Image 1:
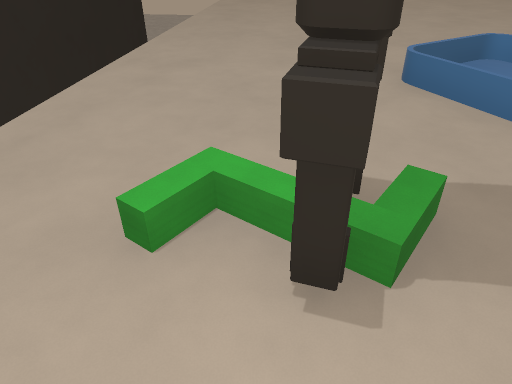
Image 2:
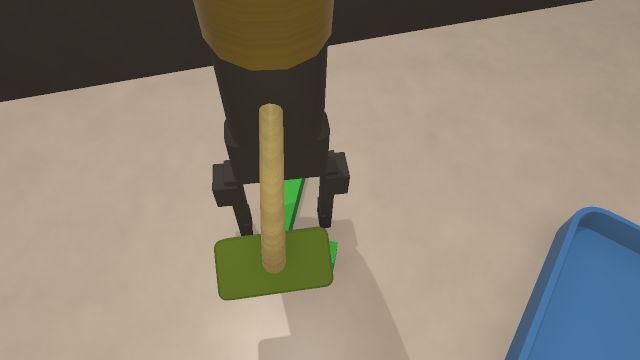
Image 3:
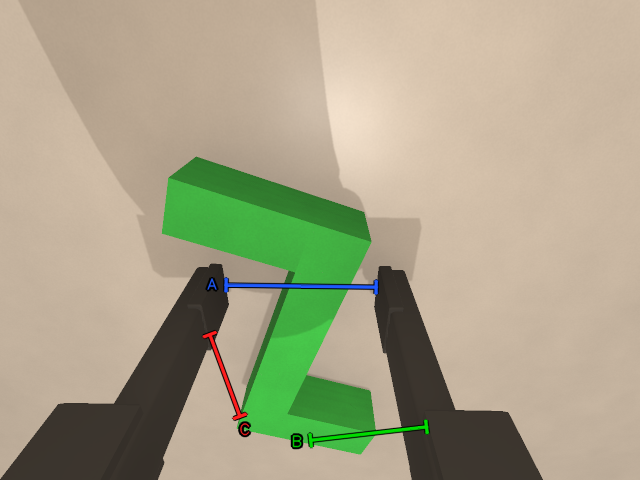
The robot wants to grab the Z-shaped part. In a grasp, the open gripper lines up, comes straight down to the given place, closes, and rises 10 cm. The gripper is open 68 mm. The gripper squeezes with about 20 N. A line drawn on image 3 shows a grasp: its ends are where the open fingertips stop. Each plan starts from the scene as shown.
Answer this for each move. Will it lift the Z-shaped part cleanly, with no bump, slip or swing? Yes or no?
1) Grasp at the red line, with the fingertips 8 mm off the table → No
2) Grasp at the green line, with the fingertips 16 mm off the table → No
